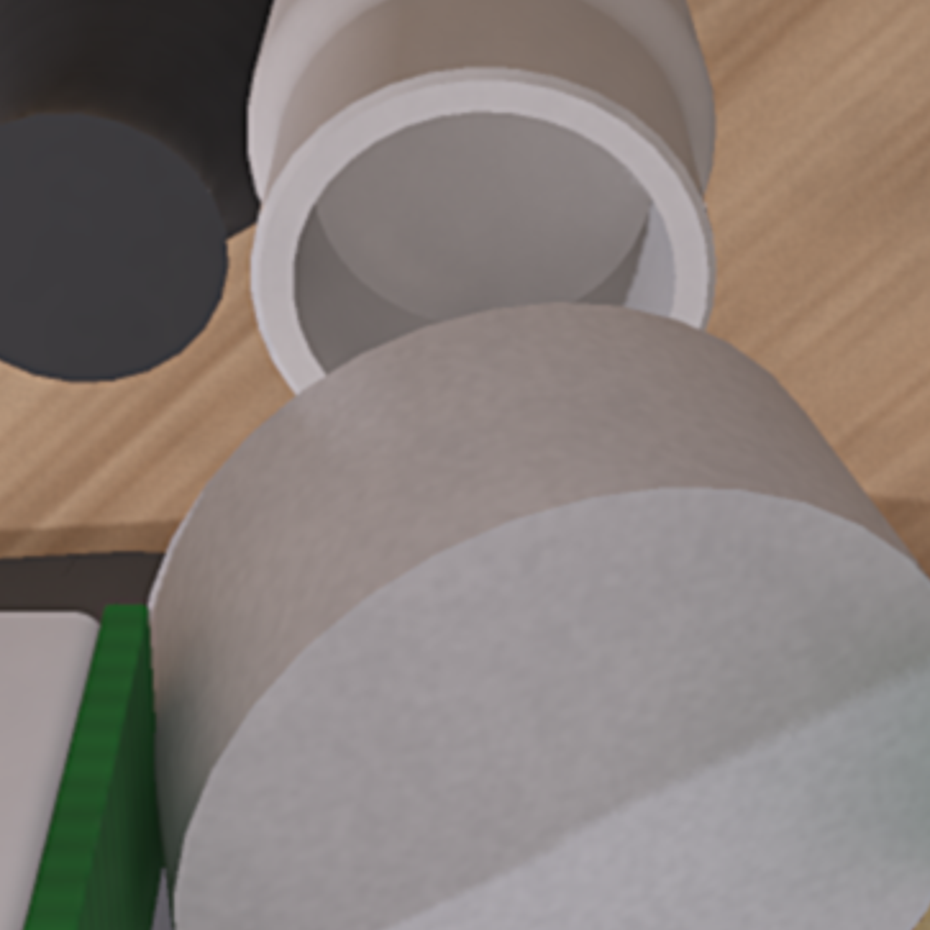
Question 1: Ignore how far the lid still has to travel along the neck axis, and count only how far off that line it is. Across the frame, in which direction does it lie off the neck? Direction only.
right
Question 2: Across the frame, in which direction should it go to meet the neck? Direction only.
left
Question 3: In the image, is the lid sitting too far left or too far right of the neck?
Right
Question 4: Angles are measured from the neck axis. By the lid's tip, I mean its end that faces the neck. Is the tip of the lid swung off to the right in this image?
No.
